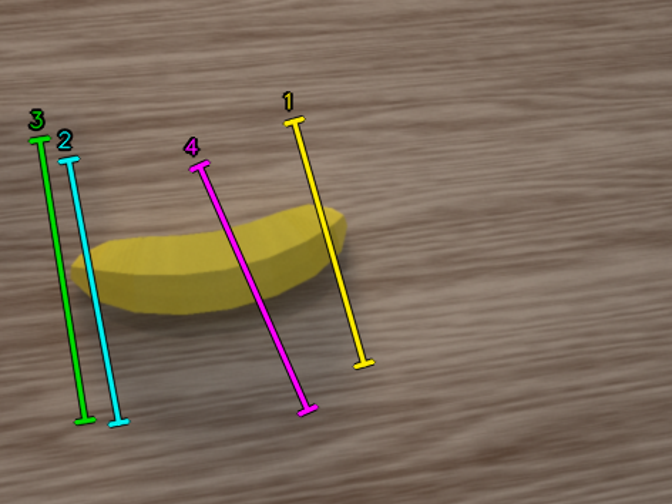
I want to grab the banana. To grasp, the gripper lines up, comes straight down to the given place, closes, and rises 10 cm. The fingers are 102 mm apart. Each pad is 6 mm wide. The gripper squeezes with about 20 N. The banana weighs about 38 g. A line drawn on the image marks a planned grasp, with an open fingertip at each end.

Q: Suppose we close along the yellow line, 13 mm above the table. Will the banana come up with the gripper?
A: No.
